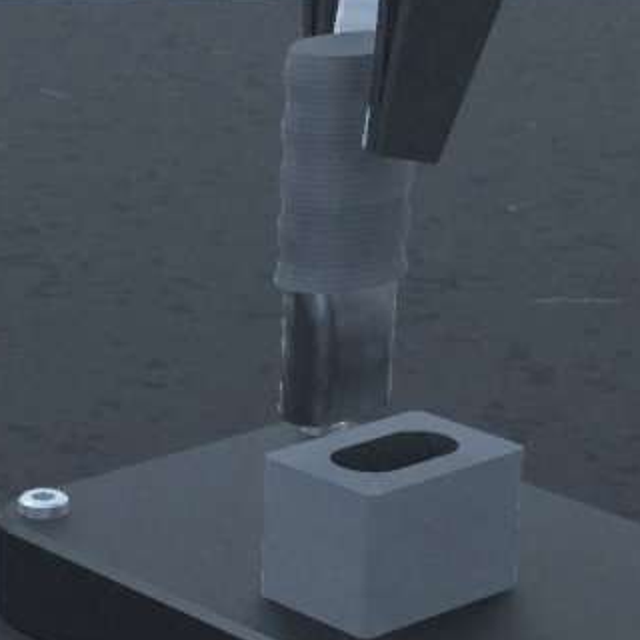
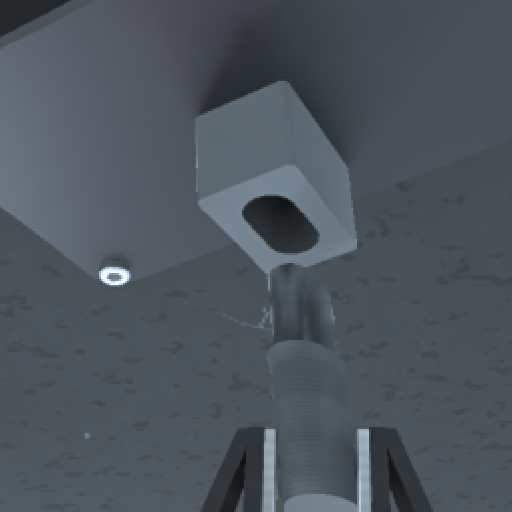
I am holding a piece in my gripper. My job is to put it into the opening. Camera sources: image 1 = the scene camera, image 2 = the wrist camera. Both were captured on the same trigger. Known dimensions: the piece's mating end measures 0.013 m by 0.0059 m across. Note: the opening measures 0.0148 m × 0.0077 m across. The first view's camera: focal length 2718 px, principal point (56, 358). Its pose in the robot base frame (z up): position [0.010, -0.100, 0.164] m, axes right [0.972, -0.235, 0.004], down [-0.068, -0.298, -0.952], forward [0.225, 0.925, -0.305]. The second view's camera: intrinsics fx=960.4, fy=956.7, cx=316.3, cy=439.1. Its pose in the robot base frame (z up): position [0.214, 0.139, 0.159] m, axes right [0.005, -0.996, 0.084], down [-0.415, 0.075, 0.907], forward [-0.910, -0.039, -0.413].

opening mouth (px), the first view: (395, 451)
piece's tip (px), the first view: (334, 410)
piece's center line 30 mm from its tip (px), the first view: (350, 104)
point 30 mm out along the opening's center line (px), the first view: (408, 153)
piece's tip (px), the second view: (299, 285)
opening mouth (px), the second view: (281, 225)
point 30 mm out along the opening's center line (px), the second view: (297, 413)
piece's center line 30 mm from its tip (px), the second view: (319, 471)
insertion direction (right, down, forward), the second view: [-0.08, -0.91, 0.41]
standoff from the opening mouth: 5.5 mm
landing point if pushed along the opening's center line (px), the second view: (297, 254)
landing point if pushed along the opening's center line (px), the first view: (332, 464)

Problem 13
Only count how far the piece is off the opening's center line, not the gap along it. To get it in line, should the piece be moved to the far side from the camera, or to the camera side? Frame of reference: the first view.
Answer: To the far side from the camera, 4.5 mm.

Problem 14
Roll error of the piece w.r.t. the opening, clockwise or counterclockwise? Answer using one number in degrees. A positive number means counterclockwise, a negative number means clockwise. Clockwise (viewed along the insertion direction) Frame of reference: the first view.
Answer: 3.5

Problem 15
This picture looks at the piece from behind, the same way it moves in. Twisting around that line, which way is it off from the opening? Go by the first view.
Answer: Counterclockwise.

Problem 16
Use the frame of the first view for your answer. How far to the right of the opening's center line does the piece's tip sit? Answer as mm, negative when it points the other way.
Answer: -6.0

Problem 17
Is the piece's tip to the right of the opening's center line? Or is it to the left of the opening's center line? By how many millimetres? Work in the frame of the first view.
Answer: left, 6.0 mm

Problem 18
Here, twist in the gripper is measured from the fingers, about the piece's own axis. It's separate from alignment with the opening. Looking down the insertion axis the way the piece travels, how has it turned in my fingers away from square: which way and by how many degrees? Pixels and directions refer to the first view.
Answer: Counterclockwise, 29.3 degrees

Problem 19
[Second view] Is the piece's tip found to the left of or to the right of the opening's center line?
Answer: right

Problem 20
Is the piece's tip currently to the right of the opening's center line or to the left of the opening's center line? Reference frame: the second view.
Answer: right
